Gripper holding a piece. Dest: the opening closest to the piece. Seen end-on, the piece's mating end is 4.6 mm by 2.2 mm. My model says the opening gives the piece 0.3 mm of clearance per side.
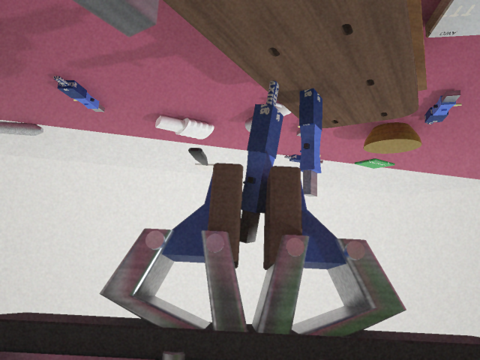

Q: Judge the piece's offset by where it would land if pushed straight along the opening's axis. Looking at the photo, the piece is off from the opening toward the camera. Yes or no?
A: No

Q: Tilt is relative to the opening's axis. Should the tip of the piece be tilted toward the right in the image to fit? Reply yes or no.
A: no

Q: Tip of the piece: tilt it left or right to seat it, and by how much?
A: Left by 8°

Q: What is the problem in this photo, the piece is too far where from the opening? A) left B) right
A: B

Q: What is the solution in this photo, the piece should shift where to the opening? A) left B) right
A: A

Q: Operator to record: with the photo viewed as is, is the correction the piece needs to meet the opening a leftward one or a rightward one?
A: Leftward

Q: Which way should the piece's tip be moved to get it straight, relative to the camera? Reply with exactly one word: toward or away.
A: away

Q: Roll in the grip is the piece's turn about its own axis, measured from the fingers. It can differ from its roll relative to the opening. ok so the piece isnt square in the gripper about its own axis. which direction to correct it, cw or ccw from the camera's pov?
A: cw
